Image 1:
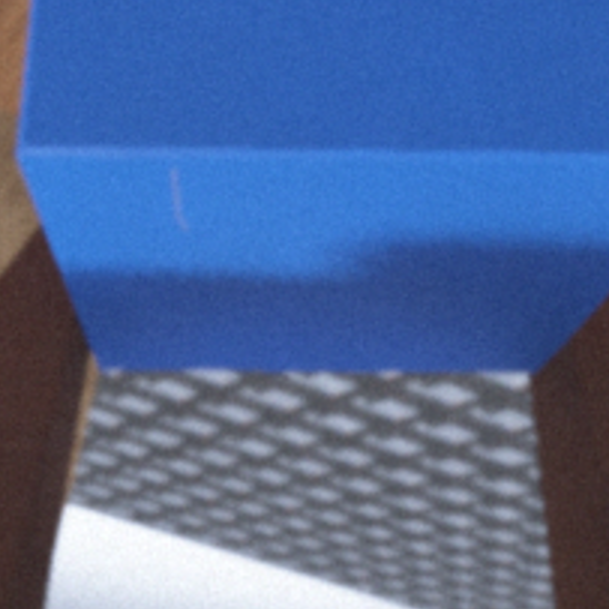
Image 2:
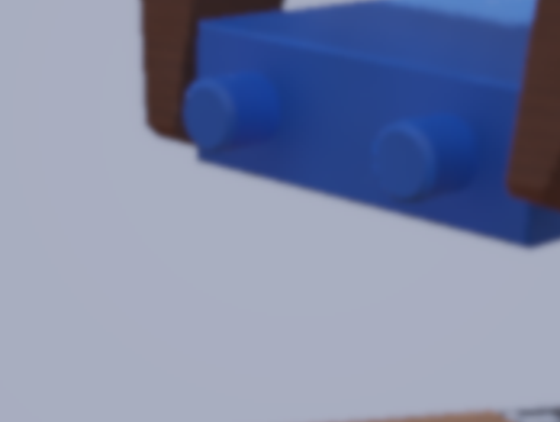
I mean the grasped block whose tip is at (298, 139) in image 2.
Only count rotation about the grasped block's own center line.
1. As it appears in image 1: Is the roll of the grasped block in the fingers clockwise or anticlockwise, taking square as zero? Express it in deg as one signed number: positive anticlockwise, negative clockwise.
+4

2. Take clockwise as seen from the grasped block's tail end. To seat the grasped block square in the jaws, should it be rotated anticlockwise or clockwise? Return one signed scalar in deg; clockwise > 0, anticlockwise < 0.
+4

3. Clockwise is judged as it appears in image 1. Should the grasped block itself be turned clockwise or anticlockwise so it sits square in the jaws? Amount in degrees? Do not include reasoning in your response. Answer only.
clockwise, 4°

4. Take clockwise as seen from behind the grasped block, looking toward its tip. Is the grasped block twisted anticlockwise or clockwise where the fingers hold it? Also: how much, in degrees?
anticlockwise, 4°
